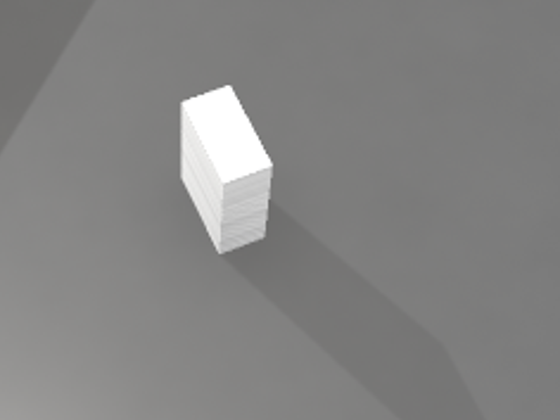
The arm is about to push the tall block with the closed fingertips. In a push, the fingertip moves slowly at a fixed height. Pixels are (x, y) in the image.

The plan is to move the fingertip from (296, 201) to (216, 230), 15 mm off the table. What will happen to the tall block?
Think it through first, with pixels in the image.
In the image, it goes mostly left.
The center of mass is at (224, 171). Projected to the push's height, it's at (223, 191).
The push's line passes below the center of mass.
Pushing left, below the center of mass, turns it clockwise.
Answer: It slides, and turns clockwise by about 50° (seen from above).
